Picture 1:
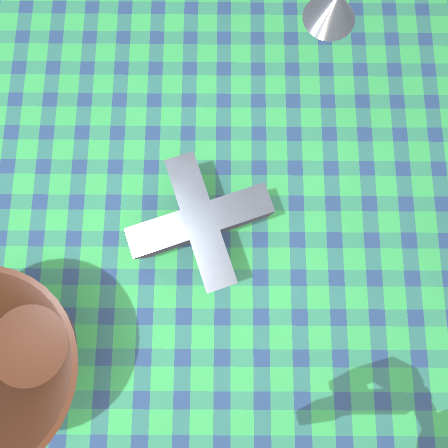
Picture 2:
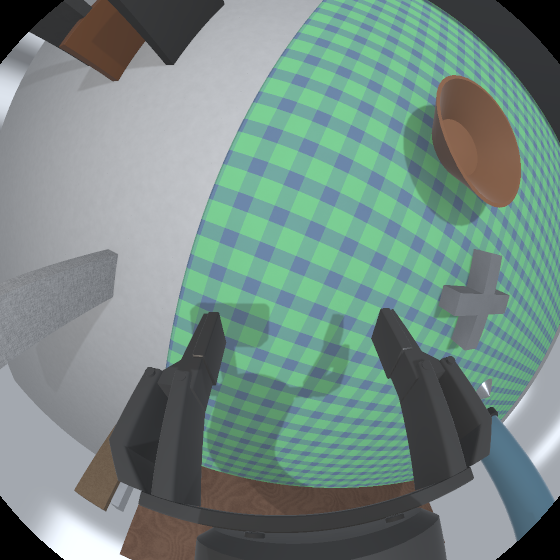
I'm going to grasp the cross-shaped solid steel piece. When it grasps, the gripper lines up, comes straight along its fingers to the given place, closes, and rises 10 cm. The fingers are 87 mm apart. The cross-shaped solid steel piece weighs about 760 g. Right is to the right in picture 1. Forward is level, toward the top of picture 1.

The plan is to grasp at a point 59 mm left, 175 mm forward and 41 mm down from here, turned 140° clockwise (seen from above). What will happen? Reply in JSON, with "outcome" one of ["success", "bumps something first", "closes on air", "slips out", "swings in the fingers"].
{"outcome": "success"}
